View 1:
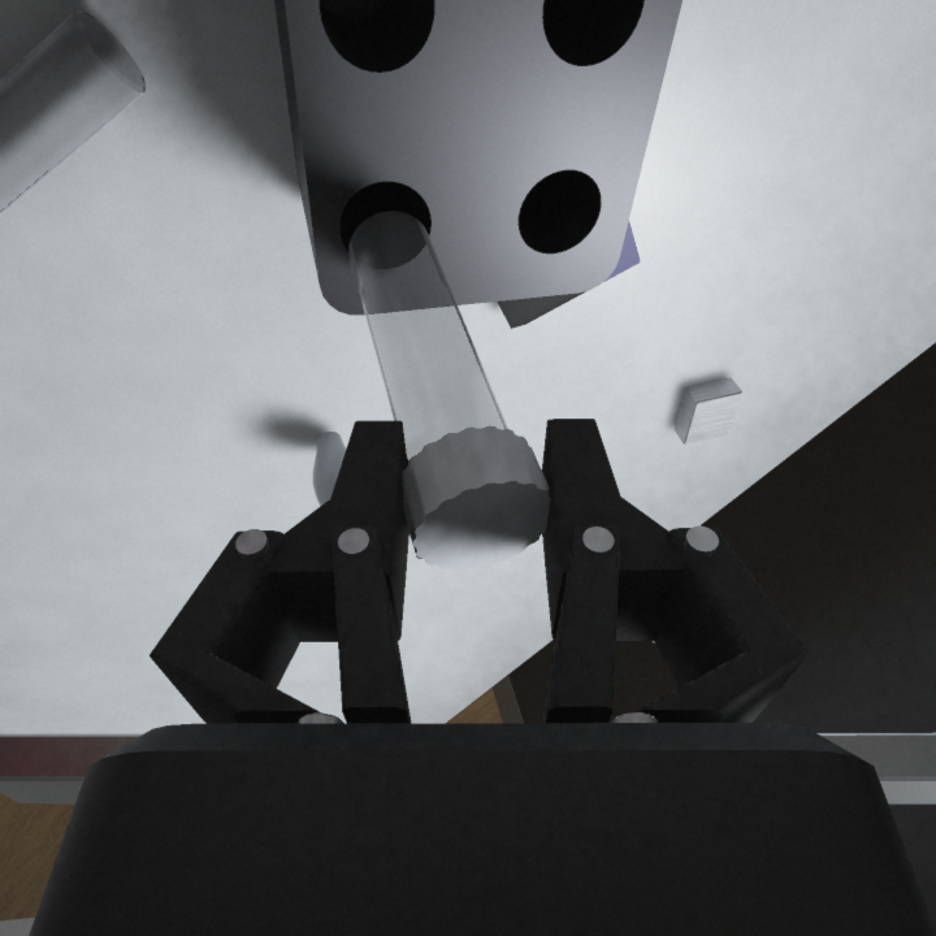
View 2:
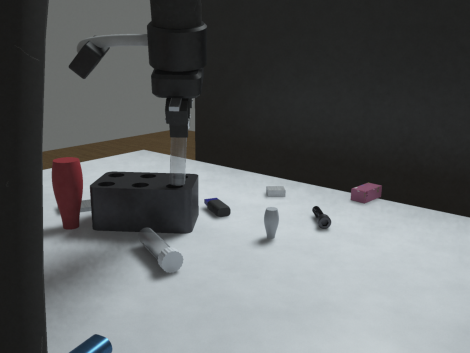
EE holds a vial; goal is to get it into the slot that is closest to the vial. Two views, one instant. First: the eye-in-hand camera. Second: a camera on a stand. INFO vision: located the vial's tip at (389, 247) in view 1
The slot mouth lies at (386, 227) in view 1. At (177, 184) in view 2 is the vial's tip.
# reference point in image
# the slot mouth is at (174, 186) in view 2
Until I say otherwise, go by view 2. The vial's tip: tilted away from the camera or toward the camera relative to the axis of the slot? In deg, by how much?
0°

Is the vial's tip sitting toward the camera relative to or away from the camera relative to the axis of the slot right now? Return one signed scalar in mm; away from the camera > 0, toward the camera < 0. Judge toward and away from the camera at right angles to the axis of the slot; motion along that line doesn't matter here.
-0.6

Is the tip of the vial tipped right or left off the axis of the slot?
left

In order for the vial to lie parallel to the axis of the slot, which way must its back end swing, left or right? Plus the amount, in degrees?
3° left

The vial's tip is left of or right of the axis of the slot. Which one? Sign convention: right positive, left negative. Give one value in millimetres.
3.8

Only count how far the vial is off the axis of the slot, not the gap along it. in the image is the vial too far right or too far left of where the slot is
too far right
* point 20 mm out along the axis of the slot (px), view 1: (401, 269)
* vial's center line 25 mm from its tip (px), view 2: (177, 165)
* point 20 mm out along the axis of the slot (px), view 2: (174, 171)
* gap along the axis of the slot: 2.9 mm
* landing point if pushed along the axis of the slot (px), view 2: (177, 186)
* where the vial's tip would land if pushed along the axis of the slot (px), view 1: (387, 241)
